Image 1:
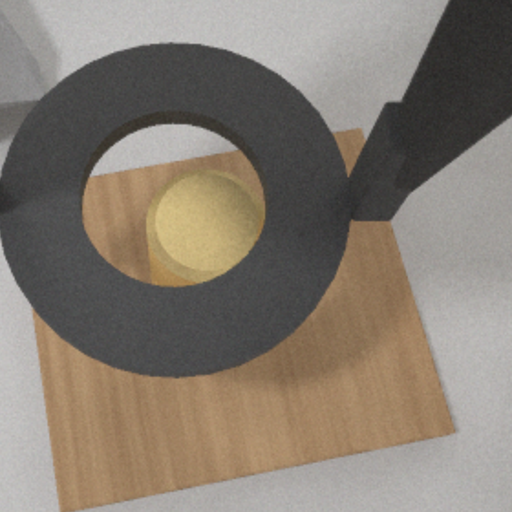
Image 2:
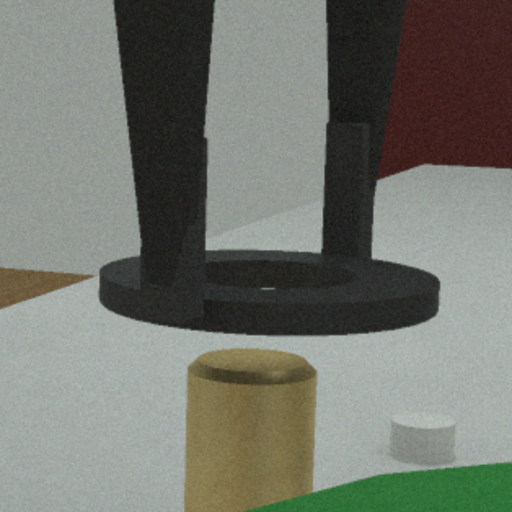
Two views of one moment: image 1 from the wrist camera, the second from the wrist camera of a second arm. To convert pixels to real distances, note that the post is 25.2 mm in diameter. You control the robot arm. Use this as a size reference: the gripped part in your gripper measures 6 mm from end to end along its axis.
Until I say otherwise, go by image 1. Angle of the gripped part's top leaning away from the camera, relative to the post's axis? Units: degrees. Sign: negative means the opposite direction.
0

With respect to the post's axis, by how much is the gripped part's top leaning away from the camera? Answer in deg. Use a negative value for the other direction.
0

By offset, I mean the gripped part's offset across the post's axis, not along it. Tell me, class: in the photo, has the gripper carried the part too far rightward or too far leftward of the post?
It has carried it too far leftward.

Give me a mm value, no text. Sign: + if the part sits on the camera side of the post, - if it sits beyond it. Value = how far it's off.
1

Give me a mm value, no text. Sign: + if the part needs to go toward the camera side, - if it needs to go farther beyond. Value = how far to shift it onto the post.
-1
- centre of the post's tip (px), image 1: [207, 221]
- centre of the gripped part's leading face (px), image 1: [173, 206]
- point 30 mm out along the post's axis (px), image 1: [213, 162]
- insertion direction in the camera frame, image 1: [0.01, 0.36, 0.93]
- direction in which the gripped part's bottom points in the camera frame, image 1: [0.01, 0.36, 0.93]
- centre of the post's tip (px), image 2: [252, 359]
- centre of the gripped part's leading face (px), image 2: [268, 302]
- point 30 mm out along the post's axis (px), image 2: [257, 204]
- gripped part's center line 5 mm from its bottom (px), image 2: [268, 277]
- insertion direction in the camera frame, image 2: [-0.03, 0.98, 0.18]
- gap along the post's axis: 10 mm
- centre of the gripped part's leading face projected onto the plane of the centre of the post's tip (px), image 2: [266, 353]
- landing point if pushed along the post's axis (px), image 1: [173, 223]

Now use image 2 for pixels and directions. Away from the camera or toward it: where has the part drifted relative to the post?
Away from it

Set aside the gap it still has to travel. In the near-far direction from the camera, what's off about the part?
It's too far from the camera.
